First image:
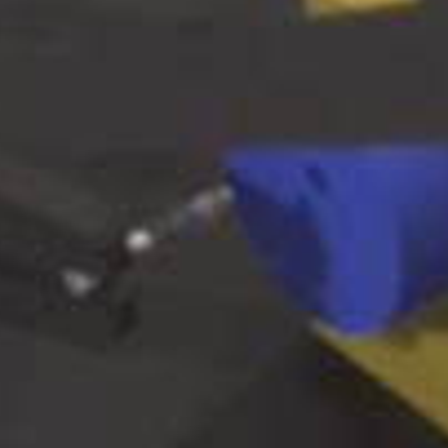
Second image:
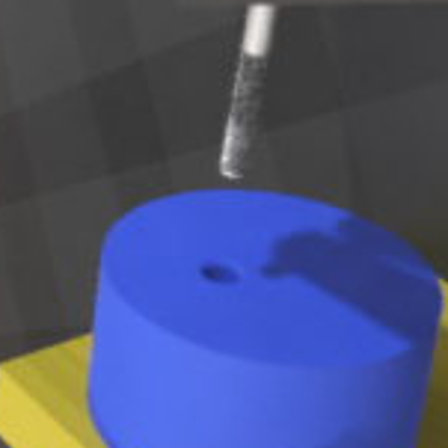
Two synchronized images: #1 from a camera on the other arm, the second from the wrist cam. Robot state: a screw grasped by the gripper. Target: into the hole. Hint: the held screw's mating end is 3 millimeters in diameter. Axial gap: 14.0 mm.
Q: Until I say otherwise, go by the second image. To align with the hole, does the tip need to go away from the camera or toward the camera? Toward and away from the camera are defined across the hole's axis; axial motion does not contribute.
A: away

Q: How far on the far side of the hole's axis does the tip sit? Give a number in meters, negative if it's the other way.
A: -0.0035

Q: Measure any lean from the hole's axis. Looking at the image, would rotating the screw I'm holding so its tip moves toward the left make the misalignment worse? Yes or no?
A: Yes

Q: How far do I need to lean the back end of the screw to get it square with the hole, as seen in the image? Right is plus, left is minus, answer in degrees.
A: -2°
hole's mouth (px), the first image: (315, 182)
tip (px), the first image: (225, 197)
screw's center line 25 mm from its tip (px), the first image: (74, 279)
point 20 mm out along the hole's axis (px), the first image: (200, 237)
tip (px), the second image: (232, 171)
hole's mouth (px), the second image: (222, 271)
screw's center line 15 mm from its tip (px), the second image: (257, 39)
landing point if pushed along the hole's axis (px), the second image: (216, 286)
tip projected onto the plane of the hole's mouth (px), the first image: (305, 159)

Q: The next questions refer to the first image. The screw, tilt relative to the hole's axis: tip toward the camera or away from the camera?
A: toward

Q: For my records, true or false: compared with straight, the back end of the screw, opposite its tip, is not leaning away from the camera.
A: False
